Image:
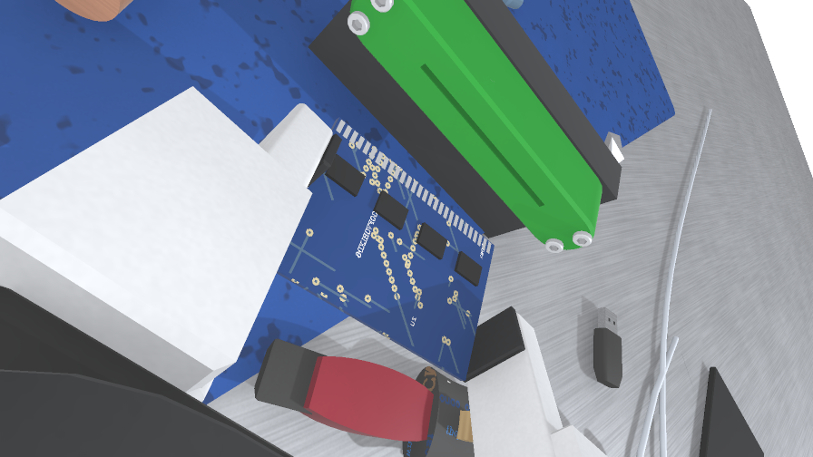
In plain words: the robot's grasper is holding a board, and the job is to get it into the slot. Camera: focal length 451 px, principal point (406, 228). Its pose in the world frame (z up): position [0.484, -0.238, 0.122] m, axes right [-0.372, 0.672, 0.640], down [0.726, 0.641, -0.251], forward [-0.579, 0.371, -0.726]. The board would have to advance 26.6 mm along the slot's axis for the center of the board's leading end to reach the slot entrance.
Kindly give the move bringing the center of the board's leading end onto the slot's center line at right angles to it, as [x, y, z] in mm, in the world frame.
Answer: [0.0, 8.6, 5.6]

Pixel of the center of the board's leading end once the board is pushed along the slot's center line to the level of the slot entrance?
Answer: (454, 128)

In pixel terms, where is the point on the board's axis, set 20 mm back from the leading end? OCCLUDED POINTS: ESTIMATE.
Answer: (401, 252)

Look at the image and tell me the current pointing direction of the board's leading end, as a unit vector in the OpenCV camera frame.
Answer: [0.28, -0.80, 0.52]

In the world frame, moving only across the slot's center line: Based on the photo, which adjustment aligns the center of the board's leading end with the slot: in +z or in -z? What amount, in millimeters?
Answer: 5.6 mm +z

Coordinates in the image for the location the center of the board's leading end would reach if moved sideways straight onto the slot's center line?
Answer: (459, 204)

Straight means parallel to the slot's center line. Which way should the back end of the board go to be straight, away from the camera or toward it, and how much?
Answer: Toward the camera, 4 degrees.

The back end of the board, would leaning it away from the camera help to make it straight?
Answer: No

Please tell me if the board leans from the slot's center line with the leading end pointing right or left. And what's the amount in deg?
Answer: 7° left

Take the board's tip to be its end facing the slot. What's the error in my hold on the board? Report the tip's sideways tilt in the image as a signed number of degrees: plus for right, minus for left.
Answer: -7°

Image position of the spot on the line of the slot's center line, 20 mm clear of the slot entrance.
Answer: (467, 186)

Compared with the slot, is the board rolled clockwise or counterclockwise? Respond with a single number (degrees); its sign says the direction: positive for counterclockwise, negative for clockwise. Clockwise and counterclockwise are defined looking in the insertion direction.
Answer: 0

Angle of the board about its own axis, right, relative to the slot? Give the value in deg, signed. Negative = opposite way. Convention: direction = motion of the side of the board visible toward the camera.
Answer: 0

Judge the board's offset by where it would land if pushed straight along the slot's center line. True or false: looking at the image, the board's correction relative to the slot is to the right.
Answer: True

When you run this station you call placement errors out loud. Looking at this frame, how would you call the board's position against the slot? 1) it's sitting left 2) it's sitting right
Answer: 1

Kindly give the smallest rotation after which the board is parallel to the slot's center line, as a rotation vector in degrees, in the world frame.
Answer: [0, 0, -8]

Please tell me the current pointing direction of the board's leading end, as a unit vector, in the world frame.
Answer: [-0.99, -0.13, 0.00]

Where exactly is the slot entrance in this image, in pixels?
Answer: (487, 141)

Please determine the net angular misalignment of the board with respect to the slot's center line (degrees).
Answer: 8
